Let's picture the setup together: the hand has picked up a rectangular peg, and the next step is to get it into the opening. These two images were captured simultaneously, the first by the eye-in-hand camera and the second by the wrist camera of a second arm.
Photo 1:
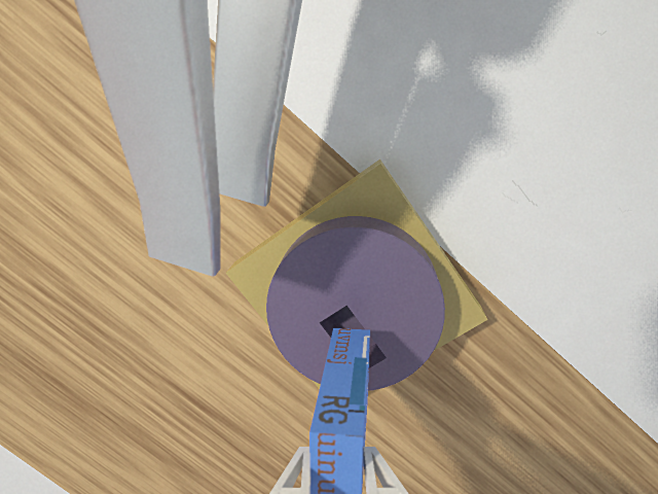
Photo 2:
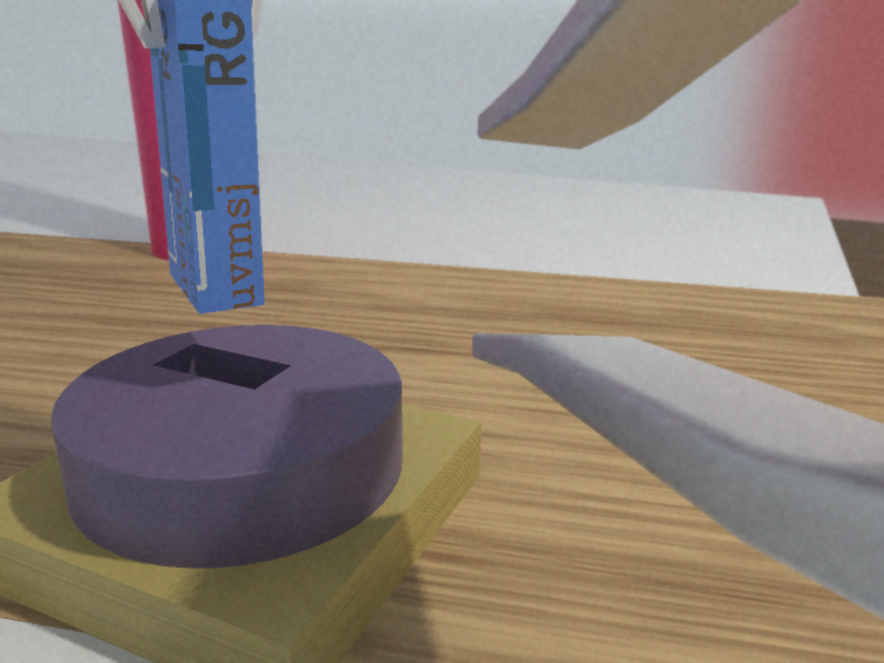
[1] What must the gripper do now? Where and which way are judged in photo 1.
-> Twist the rectangular peg 36.4 deg counterclockwise, as seen from its tail end. Then guide it straight in.
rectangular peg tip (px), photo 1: [350, 363]
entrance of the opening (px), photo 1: [353, 340]
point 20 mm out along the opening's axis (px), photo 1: [351, 361]
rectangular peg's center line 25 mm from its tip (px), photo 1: [346, 395]
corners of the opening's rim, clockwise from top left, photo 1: [319, 322], [346, 305], [386, 358], [359, 374]
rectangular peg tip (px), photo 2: [215, 289]
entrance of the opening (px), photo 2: [222, 365]
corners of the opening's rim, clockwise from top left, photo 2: [152, 365], [193, 343], [291, 365], [254, 389]
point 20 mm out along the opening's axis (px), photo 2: [215, 294]
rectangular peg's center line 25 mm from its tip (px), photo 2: [208, 191]
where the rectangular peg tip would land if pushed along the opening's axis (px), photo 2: [222, 365]
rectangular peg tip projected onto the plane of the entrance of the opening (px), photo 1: [352, 340]
